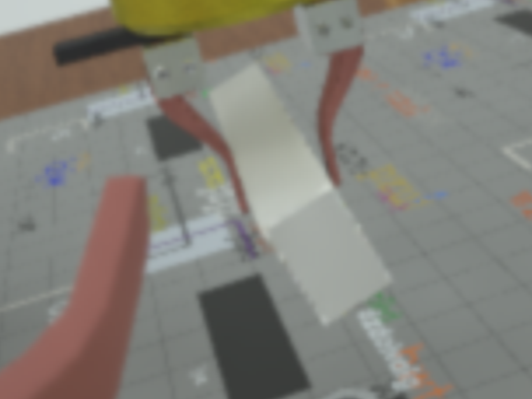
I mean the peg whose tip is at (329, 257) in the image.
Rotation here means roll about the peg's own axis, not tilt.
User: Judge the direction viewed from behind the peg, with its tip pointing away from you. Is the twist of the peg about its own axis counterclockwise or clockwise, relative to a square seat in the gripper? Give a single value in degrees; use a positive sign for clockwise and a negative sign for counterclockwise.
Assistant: 18

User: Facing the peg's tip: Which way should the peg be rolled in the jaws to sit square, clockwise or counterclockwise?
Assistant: Clockwise

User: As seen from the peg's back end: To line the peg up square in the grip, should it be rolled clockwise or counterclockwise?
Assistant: Counterclockwise
